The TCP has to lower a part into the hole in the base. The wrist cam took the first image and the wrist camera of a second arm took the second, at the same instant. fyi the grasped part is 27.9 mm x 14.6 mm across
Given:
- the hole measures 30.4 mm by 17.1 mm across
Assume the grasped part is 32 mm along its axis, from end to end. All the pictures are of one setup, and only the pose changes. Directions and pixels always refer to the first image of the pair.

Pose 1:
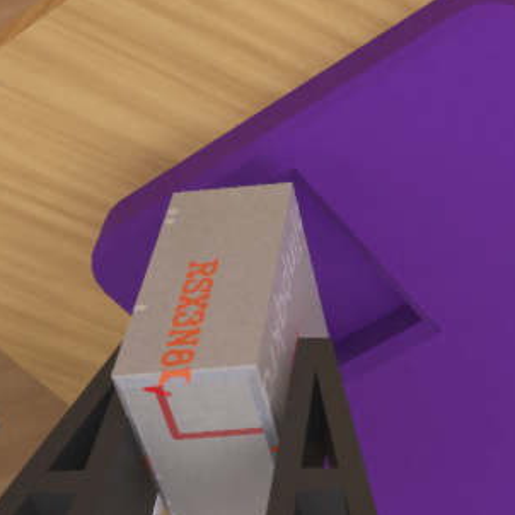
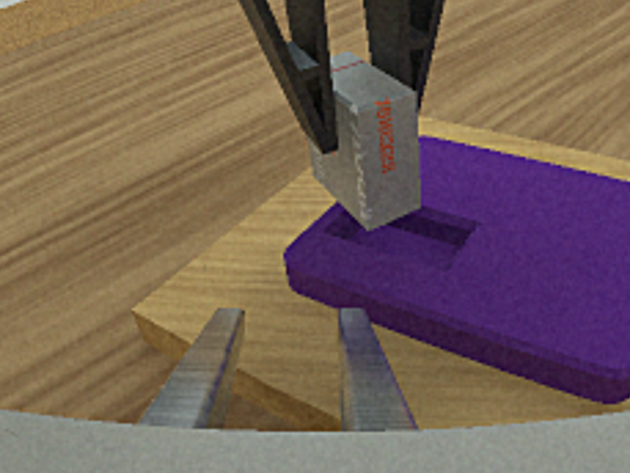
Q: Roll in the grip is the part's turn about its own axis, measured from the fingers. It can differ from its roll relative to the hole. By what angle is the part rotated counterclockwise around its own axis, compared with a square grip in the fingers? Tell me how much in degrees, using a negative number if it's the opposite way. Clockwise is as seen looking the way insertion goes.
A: 5
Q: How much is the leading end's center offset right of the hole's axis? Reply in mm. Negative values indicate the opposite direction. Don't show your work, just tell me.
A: -7.2
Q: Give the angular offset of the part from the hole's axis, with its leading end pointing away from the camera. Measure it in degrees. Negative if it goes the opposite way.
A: -3
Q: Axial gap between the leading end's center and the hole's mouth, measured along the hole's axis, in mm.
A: 6.9 mm

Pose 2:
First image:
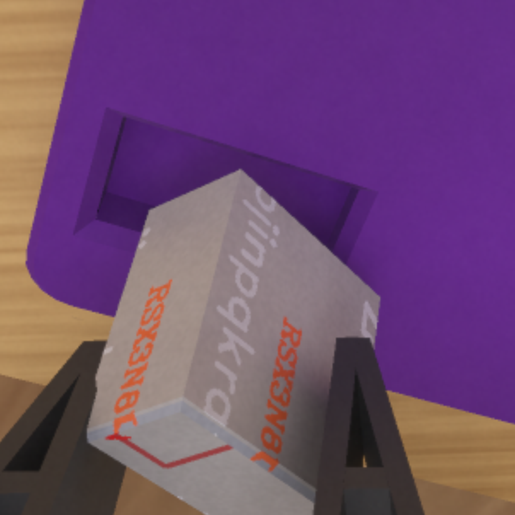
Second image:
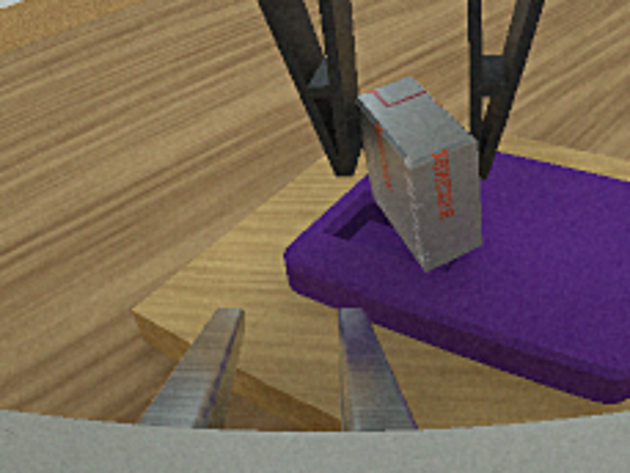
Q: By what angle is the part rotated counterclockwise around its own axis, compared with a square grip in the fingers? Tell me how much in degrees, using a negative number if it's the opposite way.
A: 32
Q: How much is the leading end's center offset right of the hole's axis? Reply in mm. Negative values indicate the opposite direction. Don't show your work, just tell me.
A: 6.7
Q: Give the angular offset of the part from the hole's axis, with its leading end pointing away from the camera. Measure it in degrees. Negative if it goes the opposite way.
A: -12
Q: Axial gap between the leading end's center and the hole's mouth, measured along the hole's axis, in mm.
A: 3.7 mm
